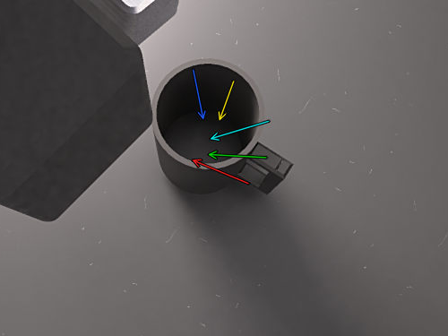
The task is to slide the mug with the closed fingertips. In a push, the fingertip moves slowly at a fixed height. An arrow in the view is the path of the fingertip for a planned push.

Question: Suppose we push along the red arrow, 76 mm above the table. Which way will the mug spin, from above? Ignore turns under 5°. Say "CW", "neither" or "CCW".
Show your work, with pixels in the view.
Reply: The push goes from [248, 183] to [193, 160].
In the view, it goes mostly left.
The center of mass is at [211, 141]. Projected to the push's height, it's at [214, 128].
The push's line passes below the center of mass.
Pushing left, below the center of mass, turns it clockwise.
Answer: CW
